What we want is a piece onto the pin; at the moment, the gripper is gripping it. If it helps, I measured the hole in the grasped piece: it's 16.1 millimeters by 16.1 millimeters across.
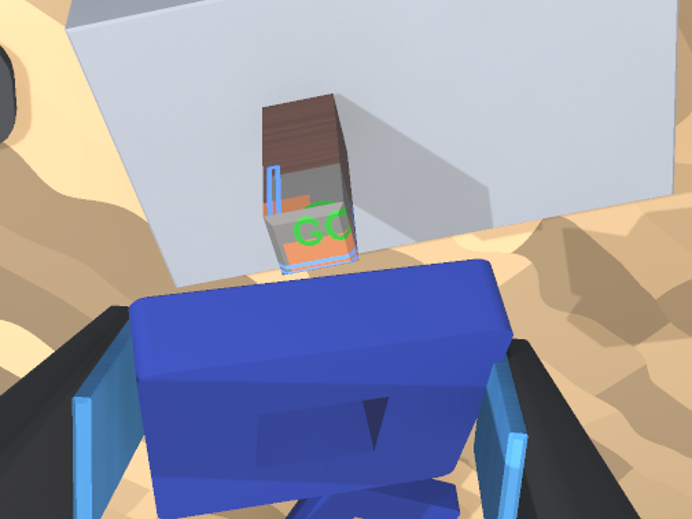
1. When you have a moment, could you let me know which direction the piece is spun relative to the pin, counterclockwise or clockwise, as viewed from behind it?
Clockwise

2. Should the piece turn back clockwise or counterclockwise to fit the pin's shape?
counterclockwise

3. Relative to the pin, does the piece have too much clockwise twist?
Yes.

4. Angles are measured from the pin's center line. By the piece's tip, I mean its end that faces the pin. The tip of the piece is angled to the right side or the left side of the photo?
It is angled to the left side.

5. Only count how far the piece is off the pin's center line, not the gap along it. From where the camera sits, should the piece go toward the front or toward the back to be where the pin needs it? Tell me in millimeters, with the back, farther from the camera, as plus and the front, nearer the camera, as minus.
+17.9 mm

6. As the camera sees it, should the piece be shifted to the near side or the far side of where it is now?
the far side

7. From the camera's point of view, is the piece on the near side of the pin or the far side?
The near side.

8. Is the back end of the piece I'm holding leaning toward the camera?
No.

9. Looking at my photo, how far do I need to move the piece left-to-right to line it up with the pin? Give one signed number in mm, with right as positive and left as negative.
+2.0 mm
